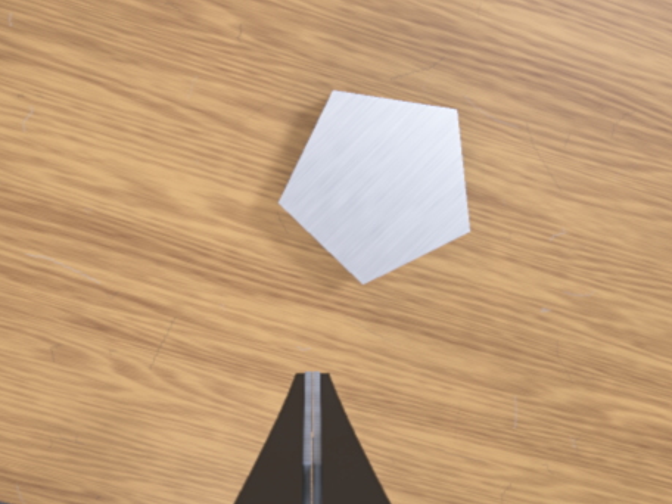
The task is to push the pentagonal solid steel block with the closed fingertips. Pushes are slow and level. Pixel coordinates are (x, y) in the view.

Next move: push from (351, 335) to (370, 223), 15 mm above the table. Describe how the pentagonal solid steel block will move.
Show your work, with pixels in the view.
In the view, it goes mostly up.
The center of mass is at (377, 183).
The push's line passes through the center of mass.
Pushing up, through the center of mass, slides it with almost no turn.
Answer: It slides along with almost no turn.
